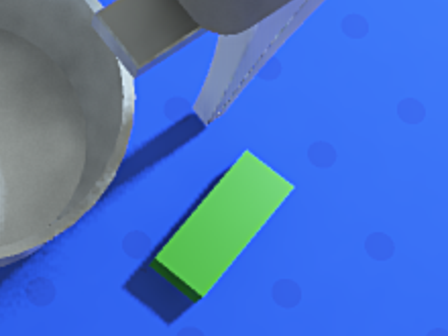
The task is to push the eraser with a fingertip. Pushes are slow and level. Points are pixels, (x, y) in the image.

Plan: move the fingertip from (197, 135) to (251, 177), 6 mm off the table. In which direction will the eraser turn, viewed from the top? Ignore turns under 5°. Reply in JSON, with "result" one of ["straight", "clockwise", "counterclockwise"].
{"result": "clockwise"}

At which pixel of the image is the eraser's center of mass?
(221, 226)

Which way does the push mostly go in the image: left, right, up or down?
right
